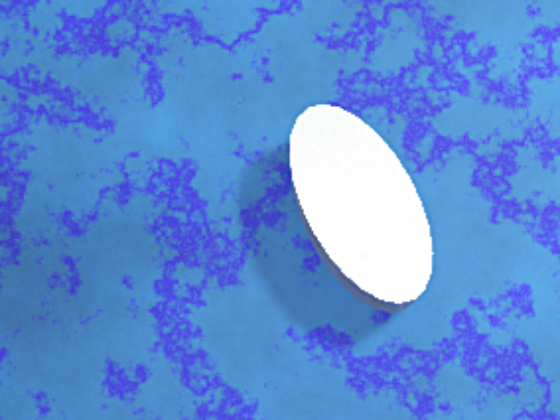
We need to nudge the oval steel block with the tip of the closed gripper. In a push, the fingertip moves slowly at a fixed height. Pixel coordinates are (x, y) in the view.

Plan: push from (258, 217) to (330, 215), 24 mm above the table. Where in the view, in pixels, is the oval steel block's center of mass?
(359, 212)

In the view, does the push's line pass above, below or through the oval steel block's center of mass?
Through it

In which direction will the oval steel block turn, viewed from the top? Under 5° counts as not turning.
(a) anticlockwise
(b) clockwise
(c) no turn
c
